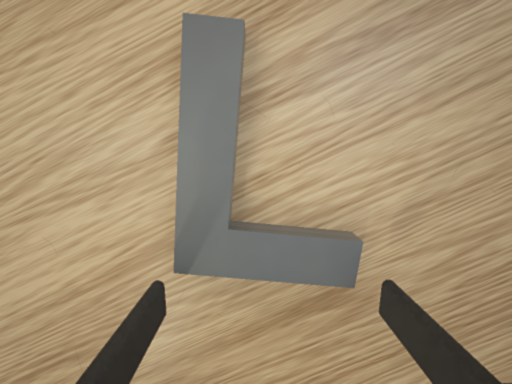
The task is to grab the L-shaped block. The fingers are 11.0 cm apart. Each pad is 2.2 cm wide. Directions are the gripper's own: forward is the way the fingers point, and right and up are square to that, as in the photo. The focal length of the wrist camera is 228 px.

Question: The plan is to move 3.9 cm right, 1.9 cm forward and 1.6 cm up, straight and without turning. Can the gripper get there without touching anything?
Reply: No

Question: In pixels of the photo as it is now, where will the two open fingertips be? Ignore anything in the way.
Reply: (243, 252) and (429, 251)
